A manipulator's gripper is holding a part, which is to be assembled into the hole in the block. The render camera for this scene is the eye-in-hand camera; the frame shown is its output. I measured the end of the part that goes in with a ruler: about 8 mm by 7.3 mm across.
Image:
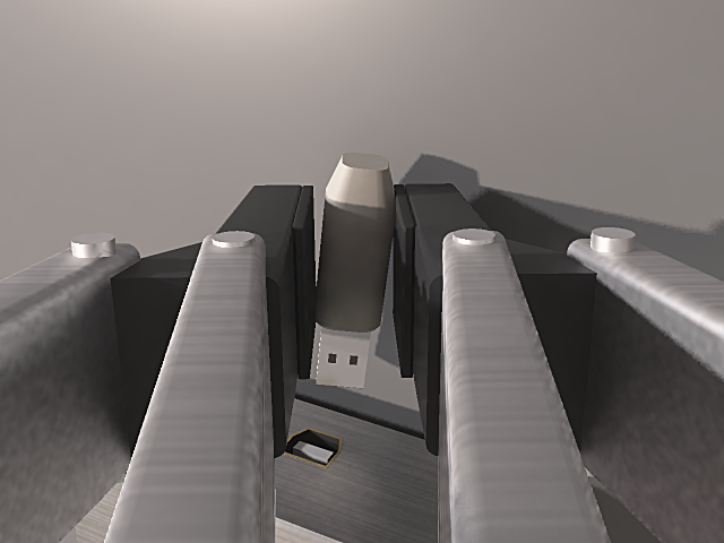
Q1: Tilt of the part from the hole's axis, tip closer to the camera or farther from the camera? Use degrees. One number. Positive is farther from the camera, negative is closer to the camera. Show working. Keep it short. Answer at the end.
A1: If it were straight, the part would be seen about 60° from end-on
It's seen about 55° from end-on
Its tail end leans 60 - 55 = 5° closer to the camera, so its tip points farther from the camera
So: +5
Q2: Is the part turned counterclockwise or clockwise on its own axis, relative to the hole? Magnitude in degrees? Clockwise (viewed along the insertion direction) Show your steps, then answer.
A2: Across its tip, its midline runs from [316, 372] to [363, 376]
Matched to the hole, that would run from [319, 367] to [361, 382]
So it's rolled about 25° counterclockwise
So: 25° counterclockwise
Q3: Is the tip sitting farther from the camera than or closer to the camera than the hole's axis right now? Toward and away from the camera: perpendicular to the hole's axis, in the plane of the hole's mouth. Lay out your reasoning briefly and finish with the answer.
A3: Tip at [340, 374], hole at [313, 446]
Gap along the axis ≈ 8.2 mm
Pushed straight in, it lands at [337, 415]
Its miss has a component of 31.9 px farther from the camera
Scale that way ≈ 3.38 px/mm
Offset = 31.9 / 3.38 = 9.4 mm
So: farther
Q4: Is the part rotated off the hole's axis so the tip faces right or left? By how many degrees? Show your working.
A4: Tip at [340, 374]
30 mm back along its center line: [358, 215]
If it were straight, that would be at [351, 209]
The difference has a component of 7.2 px right
At about 6.42 px/mm, that's 7.2 / 6.42 = 1.1 mm
Its tail end leans asin(1.1 / 30) = 2° that way, so its tip points left
So: 2° left
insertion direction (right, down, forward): [-0.07, 0.92, 0.39]
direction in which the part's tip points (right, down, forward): [-0.11, 0.88, 0.46]
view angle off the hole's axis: 55°
